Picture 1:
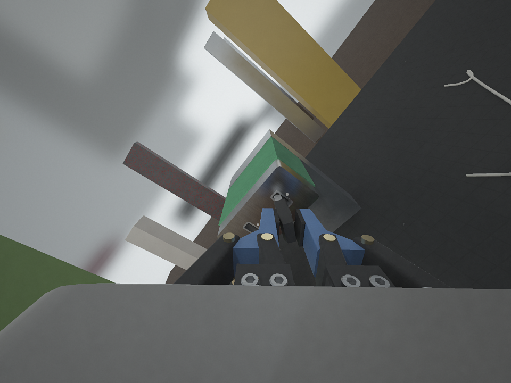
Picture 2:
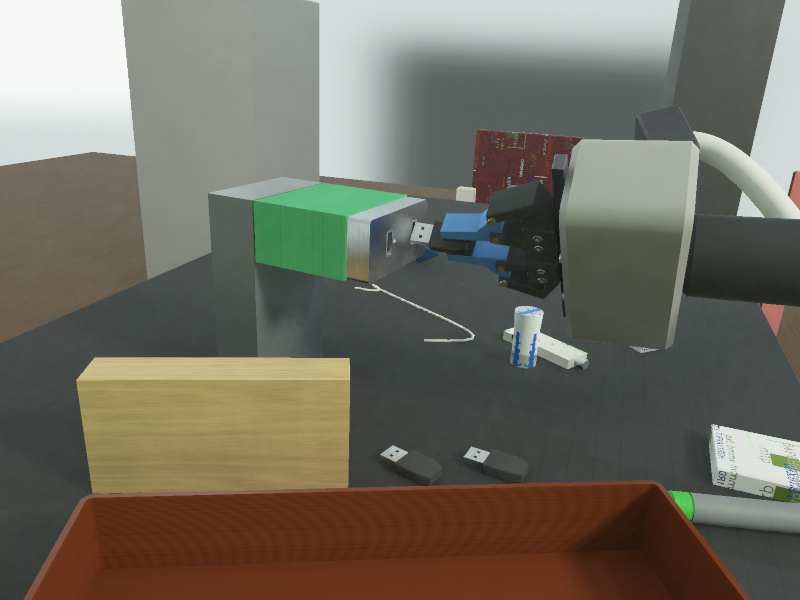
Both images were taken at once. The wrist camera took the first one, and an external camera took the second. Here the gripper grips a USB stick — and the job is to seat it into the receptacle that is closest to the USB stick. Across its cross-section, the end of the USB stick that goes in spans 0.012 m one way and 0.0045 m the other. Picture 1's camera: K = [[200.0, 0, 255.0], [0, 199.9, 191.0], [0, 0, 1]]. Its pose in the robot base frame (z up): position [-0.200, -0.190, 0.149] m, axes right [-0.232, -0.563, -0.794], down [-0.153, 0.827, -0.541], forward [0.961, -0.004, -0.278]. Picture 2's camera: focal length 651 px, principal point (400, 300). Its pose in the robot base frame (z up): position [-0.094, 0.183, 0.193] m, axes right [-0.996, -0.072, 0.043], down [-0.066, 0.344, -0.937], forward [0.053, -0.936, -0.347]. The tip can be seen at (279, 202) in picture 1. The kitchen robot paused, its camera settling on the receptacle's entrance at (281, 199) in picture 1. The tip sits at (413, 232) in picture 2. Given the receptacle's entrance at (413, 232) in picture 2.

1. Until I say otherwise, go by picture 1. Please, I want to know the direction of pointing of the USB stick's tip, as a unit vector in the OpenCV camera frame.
[-0.05, -0.40, 0.92]
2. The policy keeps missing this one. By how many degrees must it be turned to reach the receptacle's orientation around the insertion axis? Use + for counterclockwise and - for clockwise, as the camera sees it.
38°
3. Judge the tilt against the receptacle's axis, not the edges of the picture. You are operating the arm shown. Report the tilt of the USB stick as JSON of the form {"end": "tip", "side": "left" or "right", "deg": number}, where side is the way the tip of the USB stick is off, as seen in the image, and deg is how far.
{"end": "tip", "side": "left", "deg": 4}
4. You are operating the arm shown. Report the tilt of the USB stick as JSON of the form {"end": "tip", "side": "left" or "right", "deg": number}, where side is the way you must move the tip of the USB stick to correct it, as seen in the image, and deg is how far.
{"end": "tip", "side": "right", "deg": 4}
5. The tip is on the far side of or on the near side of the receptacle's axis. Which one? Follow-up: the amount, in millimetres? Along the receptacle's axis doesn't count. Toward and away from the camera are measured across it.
1.3 mm to the far side
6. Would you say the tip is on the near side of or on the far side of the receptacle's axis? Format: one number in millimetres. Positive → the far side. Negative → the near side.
1.3
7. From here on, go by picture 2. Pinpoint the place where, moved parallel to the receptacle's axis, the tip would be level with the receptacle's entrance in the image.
(412, 232)
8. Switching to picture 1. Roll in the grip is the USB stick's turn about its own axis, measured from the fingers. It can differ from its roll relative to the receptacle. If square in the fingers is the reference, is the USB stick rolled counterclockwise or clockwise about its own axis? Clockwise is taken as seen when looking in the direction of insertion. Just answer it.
counterclockwise
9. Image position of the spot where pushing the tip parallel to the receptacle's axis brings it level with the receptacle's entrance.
(278, 202)
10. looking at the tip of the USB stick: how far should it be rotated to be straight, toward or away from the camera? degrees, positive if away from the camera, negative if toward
-3°
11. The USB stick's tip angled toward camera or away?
away
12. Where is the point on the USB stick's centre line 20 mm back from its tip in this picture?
(284, 218)
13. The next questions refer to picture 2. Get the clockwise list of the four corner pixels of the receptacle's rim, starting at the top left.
(412, 222), (416, 220), (415, 241), (411, 243)
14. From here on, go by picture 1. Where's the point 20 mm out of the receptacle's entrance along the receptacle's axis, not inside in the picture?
(285, 217)
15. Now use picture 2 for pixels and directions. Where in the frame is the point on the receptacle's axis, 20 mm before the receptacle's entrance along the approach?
(444, 237)
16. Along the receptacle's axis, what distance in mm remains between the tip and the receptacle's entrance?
1.0 mm
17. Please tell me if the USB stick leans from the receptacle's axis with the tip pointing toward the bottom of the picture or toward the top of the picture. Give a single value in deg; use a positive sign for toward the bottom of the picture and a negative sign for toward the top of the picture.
1
